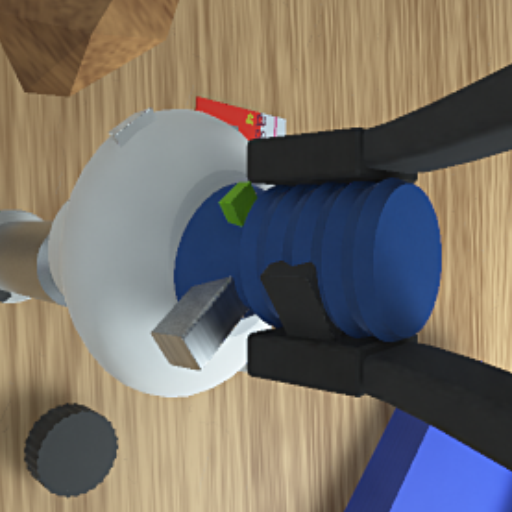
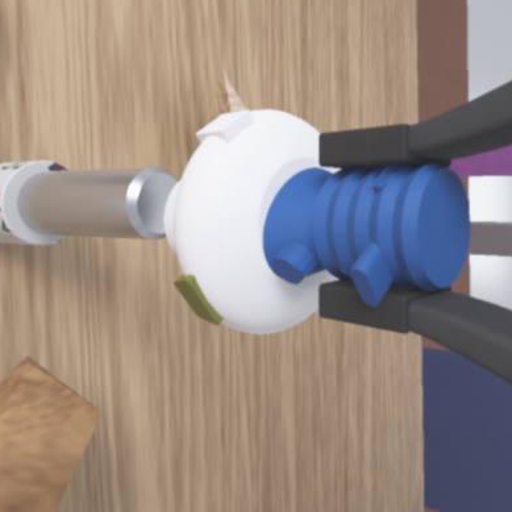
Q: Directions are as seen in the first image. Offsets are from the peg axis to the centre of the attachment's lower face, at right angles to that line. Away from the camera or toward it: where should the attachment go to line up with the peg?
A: Away from it

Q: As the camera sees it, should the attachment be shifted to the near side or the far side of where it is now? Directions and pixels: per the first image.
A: the far side

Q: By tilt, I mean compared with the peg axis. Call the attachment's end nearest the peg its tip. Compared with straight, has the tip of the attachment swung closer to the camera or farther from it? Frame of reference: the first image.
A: closer

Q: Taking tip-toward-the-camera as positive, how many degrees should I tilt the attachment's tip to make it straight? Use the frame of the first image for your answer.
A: -12 degrees

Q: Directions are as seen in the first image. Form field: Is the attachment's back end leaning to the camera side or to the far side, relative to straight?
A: The back end leans 12° to the far side.

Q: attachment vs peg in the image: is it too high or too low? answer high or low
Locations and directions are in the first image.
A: high
